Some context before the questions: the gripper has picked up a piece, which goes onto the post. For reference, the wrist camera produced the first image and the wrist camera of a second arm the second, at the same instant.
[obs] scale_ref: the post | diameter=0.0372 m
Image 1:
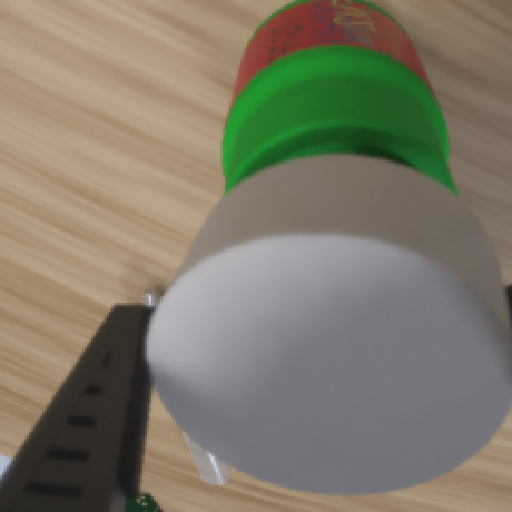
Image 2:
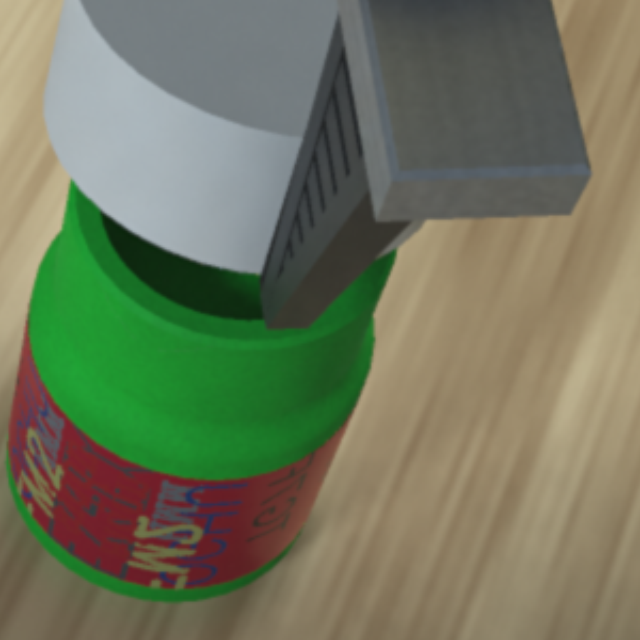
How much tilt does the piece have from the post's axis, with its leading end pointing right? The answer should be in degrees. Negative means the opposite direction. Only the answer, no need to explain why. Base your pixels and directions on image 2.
-1

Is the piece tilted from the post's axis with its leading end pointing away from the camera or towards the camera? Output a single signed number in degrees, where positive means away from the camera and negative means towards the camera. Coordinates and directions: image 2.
-9

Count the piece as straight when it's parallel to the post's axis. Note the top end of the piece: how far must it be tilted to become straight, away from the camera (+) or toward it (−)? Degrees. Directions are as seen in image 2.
-9°

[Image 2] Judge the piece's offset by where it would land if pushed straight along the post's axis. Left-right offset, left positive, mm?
1.4 mm

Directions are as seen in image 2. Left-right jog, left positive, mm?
-1.4 mm
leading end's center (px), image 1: (343, 294)
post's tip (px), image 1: (340, 229)
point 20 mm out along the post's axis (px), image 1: (346, 320)
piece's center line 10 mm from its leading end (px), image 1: (335, 342)
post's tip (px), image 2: (234, 207)
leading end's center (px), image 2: (243, 129)
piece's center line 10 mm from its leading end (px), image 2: (266, 57)
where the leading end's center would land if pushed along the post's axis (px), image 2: (221, 207)
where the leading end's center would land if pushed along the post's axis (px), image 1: (339, 237)

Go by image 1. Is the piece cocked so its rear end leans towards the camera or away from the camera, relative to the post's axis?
towards

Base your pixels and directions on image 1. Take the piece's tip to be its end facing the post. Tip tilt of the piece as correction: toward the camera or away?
As correction, the tip should be tilted 5° toward the camera.
